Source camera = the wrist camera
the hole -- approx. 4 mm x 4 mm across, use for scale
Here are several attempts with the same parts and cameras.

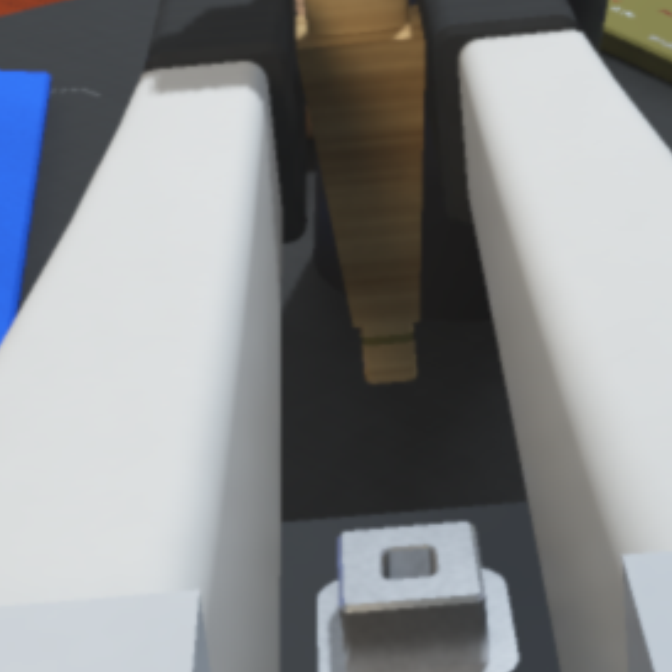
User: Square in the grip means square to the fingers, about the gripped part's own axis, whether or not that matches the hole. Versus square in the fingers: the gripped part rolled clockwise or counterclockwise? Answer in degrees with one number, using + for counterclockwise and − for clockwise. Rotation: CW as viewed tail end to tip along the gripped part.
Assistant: 0
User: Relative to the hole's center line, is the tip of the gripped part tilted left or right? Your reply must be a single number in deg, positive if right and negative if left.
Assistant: 0
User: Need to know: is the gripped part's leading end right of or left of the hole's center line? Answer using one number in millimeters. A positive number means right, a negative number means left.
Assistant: 0.0
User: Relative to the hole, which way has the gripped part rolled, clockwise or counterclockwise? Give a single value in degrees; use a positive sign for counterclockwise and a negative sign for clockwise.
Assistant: 0
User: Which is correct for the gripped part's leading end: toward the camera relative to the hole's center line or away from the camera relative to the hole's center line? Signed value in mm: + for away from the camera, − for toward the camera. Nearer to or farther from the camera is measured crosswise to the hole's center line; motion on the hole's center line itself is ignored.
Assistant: 0.0
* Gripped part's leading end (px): (390, 370)
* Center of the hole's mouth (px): (408, 562)

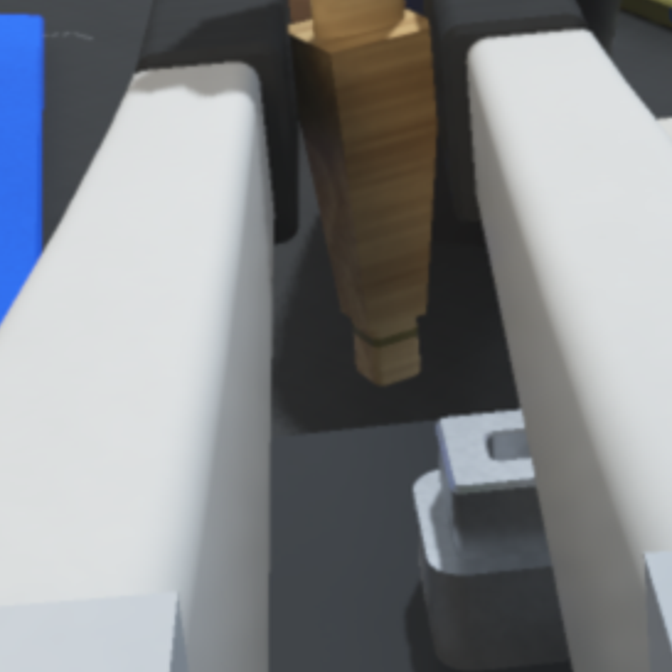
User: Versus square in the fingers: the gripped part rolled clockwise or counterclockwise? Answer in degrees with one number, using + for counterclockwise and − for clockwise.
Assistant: 28
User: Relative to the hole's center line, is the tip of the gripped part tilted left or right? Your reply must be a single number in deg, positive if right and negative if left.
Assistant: 0
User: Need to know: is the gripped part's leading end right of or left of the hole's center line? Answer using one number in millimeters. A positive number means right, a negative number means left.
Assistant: -8.7
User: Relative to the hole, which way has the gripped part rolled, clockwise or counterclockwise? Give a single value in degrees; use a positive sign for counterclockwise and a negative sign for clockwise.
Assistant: 25
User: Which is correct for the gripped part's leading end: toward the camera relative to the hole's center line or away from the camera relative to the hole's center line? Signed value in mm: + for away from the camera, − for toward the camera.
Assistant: 1.2
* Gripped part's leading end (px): (388, 370)
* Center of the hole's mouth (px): (515, 444)

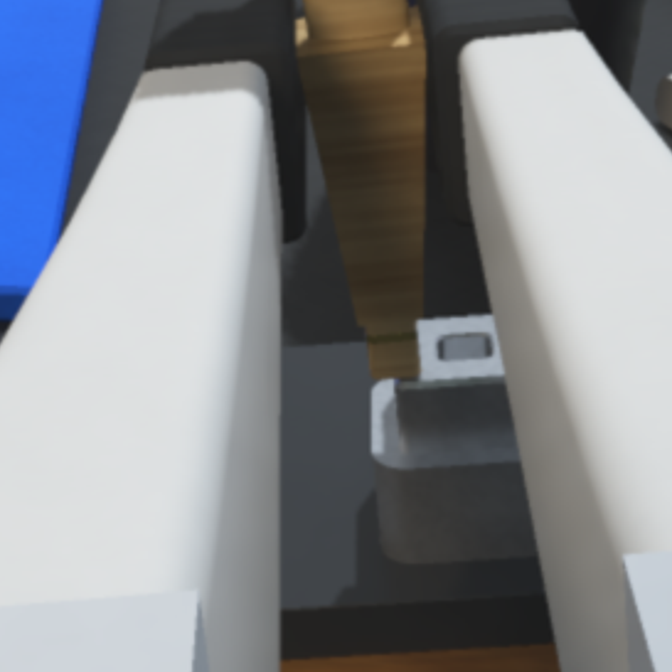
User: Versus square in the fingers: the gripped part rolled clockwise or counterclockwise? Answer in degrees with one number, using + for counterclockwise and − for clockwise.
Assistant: 0
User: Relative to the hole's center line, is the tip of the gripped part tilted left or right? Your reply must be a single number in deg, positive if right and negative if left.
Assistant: 1
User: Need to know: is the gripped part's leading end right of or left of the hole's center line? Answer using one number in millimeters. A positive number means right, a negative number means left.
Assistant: -5.1
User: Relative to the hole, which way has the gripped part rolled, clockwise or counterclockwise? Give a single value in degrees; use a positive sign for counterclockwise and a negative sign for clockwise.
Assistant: 2
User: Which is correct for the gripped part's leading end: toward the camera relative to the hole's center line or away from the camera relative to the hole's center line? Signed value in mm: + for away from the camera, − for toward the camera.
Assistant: -2.9
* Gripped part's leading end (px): (395, 366)
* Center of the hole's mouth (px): (464, 346)

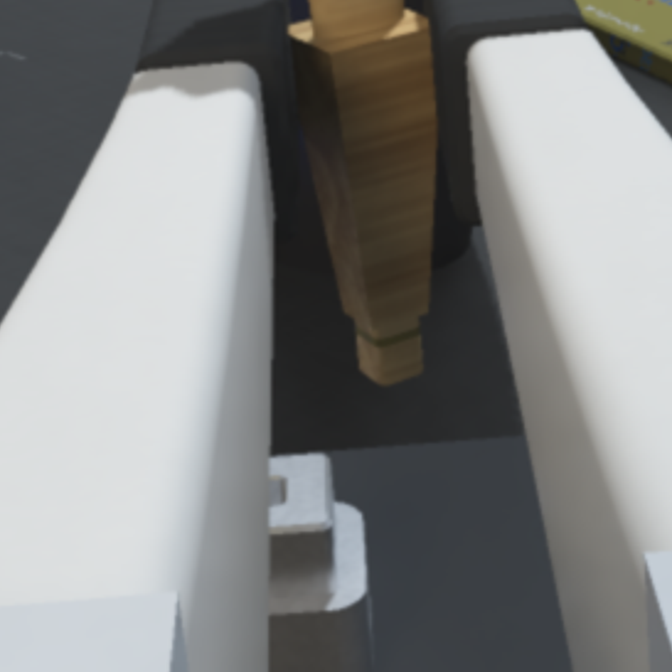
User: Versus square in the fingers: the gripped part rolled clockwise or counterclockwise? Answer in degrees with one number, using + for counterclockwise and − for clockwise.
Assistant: 28
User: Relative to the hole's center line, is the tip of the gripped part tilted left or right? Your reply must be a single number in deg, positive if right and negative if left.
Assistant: 0
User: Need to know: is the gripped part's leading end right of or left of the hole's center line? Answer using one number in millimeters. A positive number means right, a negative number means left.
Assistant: 10.5
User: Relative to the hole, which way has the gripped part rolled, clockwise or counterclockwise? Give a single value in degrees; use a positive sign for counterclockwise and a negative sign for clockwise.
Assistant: 28
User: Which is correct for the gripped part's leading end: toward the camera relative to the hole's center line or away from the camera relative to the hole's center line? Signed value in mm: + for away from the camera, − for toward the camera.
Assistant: 0.1
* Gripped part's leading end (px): (391, 370)
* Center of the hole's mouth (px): (258, 492)

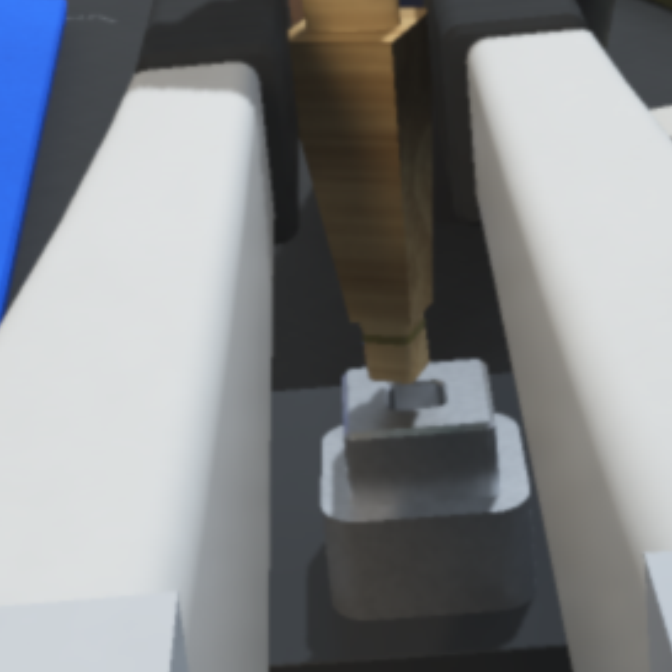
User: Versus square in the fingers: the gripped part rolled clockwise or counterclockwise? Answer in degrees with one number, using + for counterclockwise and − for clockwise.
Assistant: -24
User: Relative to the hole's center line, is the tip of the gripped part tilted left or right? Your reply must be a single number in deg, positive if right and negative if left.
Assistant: 2
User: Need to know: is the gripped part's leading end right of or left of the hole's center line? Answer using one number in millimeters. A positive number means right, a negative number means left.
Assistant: -1.1
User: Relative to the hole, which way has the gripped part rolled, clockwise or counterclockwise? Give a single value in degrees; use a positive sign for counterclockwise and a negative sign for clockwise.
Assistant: -23
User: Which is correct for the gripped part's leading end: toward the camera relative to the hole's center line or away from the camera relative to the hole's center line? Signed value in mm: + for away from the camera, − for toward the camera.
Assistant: 0.5
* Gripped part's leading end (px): (399, 371)
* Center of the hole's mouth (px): (416, 394)

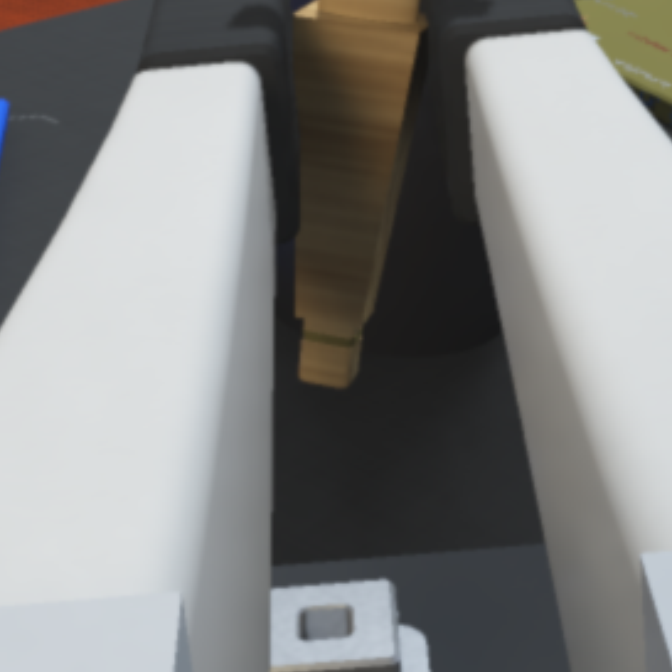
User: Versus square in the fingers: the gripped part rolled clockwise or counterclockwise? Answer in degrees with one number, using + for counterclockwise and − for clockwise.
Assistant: -14
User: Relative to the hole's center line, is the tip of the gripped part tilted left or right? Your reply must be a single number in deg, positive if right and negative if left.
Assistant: -12
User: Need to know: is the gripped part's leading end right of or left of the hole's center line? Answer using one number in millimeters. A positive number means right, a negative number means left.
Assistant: 2.1
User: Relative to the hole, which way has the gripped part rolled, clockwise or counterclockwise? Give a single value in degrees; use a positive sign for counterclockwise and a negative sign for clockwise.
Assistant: -14
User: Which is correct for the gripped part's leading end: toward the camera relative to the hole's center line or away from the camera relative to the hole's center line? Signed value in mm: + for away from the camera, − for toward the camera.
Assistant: -0.1
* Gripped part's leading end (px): (327, 376)
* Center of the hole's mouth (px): (325, 622)
